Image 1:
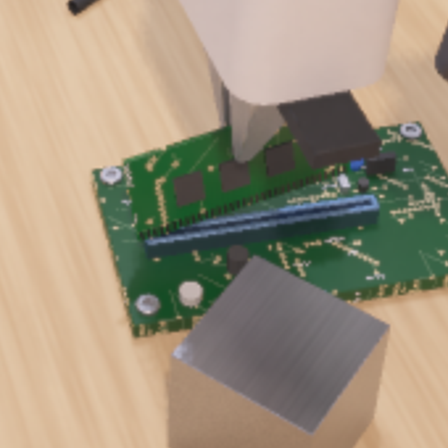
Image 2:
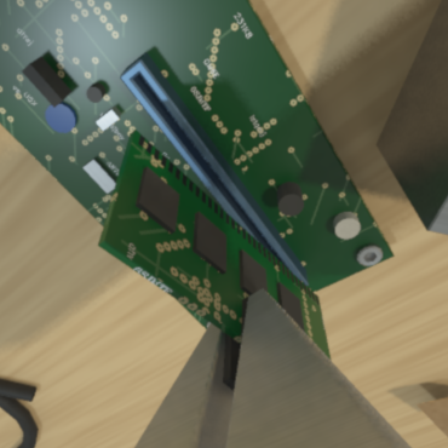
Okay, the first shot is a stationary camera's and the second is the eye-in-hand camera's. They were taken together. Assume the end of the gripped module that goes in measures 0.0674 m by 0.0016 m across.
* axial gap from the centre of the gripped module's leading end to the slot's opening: 7 mm
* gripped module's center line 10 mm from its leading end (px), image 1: (242, 181)
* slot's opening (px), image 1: (262, 217)
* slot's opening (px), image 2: (228, 197)
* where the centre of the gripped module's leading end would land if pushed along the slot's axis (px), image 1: (244, 220)
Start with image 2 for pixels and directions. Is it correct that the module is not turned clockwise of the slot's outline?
Yes
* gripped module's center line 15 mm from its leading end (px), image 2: (242, 274)
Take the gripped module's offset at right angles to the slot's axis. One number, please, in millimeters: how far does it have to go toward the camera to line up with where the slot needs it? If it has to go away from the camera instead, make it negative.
+5 mm
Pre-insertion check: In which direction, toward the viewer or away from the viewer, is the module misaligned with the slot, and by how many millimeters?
Away from the viewer, 5 mm
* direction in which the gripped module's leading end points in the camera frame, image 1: [0.15, 0.79, 0.60]
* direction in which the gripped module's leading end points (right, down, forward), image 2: [0.01, -0.72, 0.70]
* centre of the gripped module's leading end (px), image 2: (240, 228)
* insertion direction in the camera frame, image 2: [0.05, -0.62, 0.79]
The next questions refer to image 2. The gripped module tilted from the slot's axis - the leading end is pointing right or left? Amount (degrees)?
2° left
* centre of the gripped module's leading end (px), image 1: (245, 205)
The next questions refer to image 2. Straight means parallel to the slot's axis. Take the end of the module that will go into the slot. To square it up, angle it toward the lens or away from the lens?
Away from the lens
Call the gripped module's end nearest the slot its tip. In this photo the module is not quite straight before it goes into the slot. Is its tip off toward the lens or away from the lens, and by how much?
Toward the lens, 8°
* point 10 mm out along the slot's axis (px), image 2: (226, 218)
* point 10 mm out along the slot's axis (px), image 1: (264, 194)
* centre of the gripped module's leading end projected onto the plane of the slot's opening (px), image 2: (240, 214)
